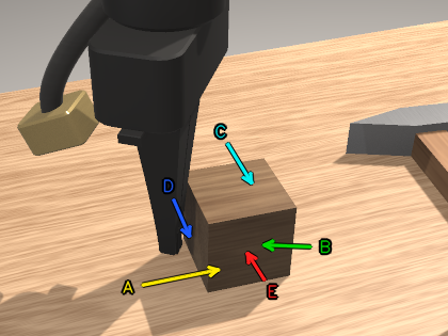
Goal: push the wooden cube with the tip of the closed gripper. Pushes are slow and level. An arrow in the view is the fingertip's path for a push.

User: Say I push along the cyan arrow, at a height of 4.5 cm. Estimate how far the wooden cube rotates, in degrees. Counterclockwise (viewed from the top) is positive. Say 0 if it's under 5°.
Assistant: -17
